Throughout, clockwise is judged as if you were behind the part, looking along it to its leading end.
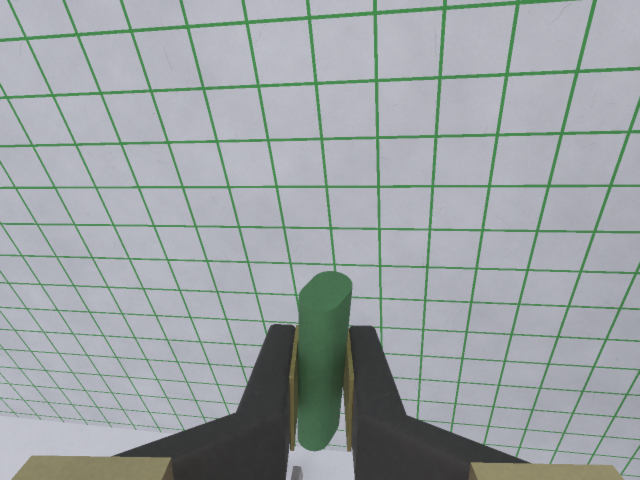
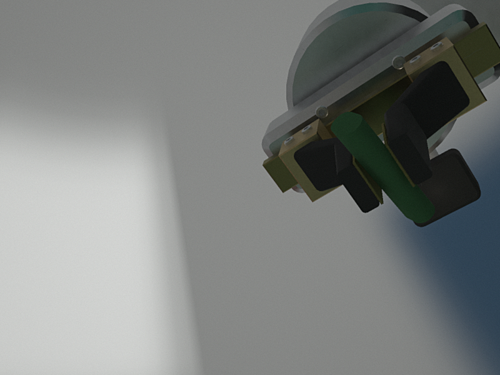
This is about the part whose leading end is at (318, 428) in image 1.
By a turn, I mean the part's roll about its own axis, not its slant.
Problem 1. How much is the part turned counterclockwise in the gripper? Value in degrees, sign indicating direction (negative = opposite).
-29
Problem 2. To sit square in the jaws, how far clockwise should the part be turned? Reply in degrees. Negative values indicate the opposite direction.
-29
